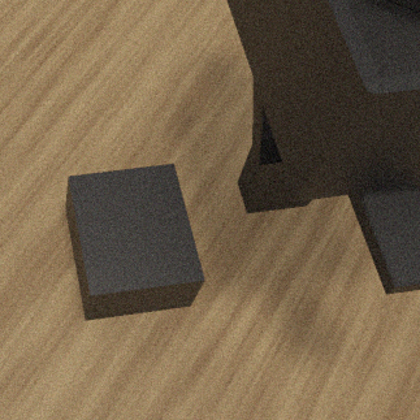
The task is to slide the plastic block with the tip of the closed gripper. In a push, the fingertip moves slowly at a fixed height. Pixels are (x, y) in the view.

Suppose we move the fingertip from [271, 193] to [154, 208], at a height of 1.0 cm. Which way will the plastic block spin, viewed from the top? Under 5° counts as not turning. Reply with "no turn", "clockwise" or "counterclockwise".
counterclockwise
